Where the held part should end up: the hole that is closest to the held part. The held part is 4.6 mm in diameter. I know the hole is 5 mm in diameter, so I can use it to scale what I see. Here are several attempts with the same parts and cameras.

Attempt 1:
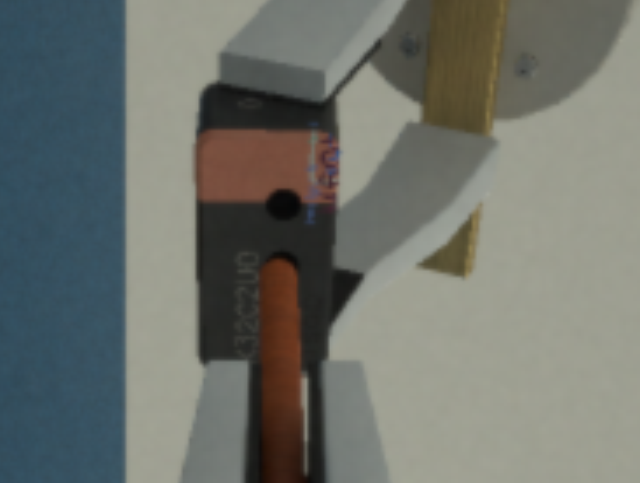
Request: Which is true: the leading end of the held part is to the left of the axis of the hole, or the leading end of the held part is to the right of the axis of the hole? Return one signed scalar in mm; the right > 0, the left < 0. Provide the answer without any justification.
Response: -0.8
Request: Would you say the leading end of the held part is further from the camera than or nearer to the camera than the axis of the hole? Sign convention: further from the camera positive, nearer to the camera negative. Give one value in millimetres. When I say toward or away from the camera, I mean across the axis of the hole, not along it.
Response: -1.4
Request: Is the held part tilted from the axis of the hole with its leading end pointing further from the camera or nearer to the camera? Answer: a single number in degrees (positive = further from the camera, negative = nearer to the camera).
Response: 0
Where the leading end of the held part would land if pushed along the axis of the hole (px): (278, 195)

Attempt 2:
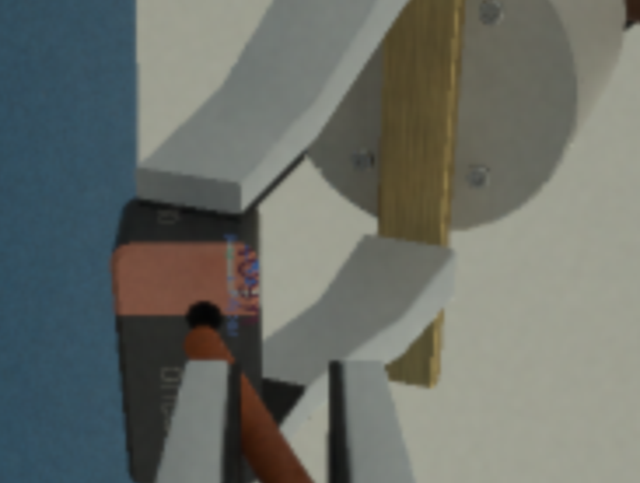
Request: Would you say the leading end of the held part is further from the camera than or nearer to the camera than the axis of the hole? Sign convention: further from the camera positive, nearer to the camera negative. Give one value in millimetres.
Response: -1.6
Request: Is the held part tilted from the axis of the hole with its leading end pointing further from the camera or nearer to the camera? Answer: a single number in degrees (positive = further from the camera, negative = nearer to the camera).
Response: 13
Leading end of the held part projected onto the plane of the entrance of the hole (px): (205, 306)

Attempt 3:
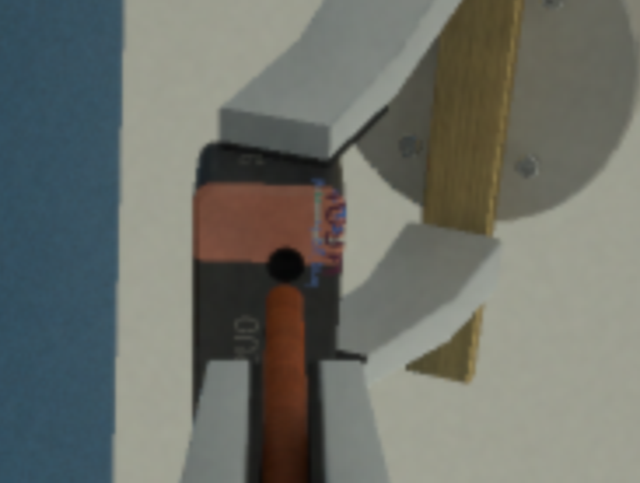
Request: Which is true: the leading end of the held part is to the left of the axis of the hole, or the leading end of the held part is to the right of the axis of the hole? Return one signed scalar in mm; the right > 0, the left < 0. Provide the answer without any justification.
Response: -0.2
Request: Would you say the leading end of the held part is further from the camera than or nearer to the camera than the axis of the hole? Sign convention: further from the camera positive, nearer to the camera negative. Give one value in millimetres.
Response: 2.3
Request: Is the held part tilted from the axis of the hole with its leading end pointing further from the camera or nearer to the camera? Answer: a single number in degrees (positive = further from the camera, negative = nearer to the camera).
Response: 0
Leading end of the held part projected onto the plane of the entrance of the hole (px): (284, 281)

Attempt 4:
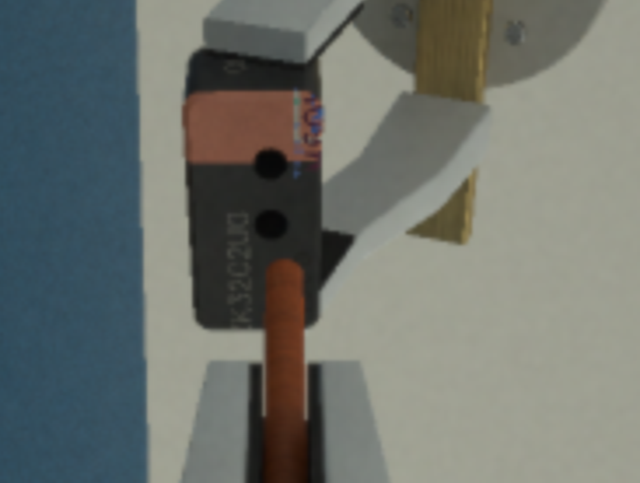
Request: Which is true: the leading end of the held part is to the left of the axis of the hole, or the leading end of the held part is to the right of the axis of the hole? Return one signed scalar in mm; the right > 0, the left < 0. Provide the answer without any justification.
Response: 1.8
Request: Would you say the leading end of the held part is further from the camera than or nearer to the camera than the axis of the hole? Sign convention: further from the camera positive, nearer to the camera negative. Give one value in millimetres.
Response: -0.3
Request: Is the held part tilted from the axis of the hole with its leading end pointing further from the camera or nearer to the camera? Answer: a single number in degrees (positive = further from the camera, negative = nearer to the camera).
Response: 0
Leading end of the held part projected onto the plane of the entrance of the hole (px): (283, 162)

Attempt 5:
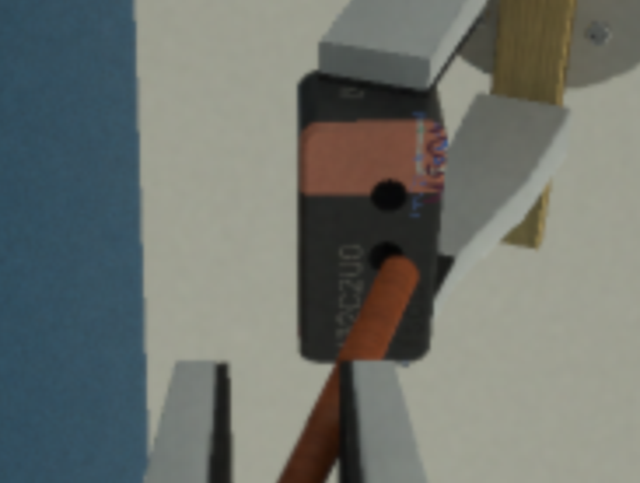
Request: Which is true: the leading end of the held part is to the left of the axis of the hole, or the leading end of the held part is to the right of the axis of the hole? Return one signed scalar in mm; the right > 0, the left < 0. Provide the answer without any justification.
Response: 0.2
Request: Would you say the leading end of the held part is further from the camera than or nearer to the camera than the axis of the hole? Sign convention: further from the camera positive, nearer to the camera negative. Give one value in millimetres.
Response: -1.1
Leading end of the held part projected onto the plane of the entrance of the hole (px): (389, 188)

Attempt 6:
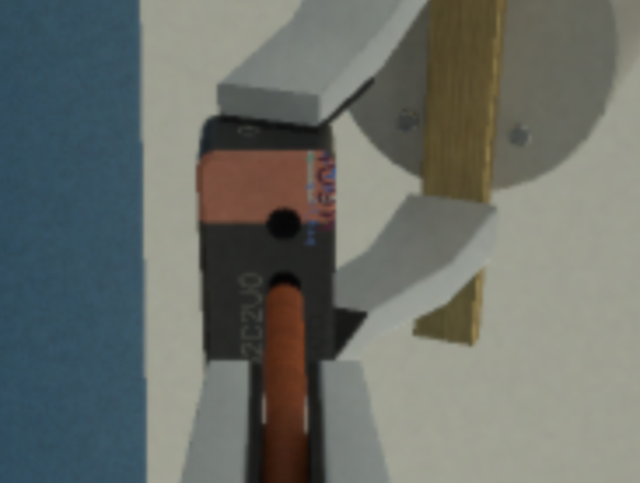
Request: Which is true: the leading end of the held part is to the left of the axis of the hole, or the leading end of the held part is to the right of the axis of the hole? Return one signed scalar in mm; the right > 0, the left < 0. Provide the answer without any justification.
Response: 0.0
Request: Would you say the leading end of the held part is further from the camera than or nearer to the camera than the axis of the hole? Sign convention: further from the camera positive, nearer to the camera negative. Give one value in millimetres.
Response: 0.0
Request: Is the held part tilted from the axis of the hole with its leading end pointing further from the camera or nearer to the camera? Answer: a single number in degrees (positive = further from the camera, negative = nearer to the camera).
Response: 0
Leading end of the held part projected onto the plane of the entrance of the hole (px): (283, 224)
